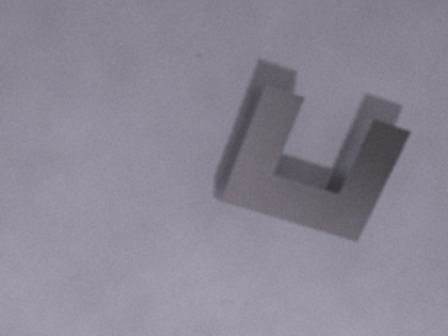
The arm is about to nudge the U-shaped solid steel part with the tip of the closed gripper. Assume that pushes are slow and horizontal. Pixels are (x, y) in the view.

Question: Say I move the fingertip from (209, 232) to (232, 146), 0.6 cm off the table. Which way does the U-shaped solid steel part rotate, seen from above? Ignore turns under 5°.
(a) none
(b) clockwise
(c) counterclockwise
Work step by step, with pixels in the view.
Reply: In the view, it goes mostly up.
The center of mass is at (303, 174).
The push's line passes left of the center of mass.
Pushing up, left of the center of mass, turns it clockwise.
Answer: b
